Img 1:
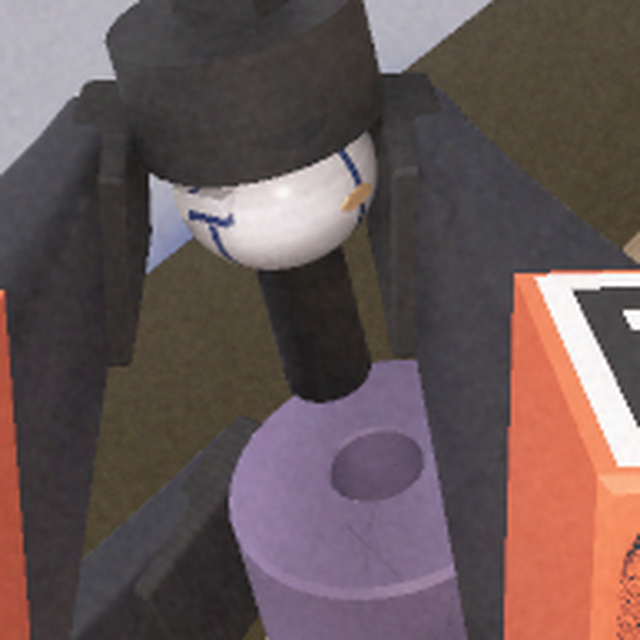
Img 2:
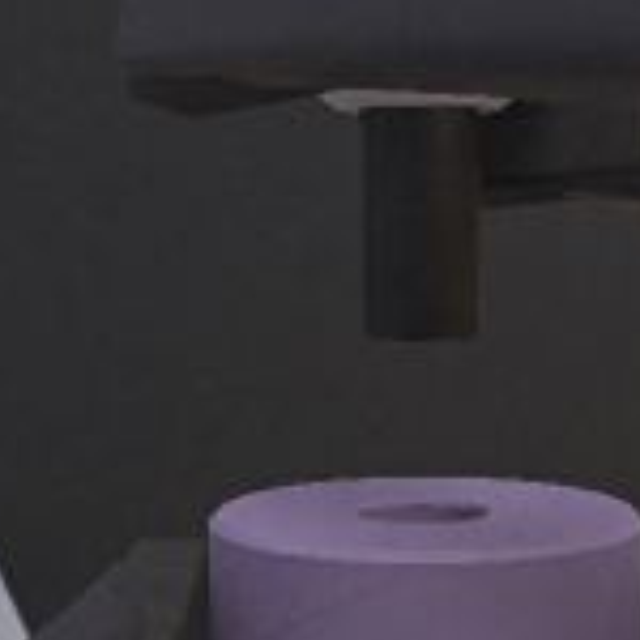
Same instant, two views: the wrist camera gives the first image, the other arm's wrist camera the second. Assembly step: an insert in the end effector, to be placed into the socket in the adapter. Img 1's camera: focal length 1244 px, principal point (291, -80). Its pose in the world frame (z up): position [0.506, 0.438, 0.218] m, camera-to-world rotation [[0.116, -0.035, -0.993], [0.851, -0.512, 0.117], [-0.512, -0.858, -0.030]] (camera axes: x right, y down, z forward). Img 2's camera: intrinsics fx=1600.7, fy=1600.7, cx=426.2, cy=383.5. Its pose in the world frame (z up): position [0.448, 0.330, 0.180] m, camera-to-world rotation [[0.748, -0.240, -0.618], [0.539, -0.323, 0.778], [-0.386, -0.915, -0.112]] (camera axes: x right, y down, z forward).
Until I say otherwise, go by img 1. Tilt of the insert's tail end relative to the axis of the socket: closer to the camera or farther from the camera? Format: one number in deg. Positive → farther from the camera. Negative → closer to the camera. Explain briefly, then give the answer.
If it were straight, the insert would be seen about 53° from end-on
It's seen about 53° from end-on
Its tail end leans 53 - 53 = 0°
Answer: 0

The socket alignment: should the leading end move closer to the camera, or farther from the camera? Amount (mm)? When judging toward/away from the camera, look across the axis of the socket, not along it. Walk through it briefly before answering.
Img 1: leading end at (330, 373), socket at (376, 462)
Img 2: leading end at (420, 336), socket at (421, 510)
Let g be the gap along the axis, d the offset away from img 1's camera, and s the offset to the right in img 1
s ≈ -2.5 mm
In img 1 it looks 9.8 mm out along the axis: 0.76 g + 0.65 d + 0.01 s = 9.8
In img 2 it looks -0.1 mm across the axis (right is positive): -0.74 d + 0.68 s = -0.1
Solving: g = 14.8 mm, d = -2.2 mm
Answer: Farther, 2.2 mm

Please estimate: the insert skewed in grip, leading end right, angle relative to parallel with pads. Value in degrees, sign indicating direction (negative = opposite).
13

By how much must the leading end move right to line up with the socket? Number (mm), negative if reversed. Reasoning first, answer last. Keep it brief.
Leading end at (330, 373), socket at (376, 462)
Gap along the axis ≈ 14.9 mm
Pushed straight in, it lands at (358, 481)
Its miss has a component of 21.6 px left
Scale that way ≈ 8.71 px/mm
Offset = 21.6 / 8.71 = 2.5 mm
Answer: 2.5
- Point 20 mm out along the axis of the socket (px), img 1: (338, 317)
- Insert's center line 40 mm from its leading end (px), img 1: (242, 47)
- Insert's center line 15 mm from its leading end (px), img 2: (419, 150)
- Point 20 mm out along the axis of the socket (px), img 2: (421, 272)
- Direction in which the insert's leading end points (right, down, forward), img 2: [0.00, 1.00, 0.10]
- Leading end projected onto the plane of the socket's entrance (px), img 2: (420, 517)
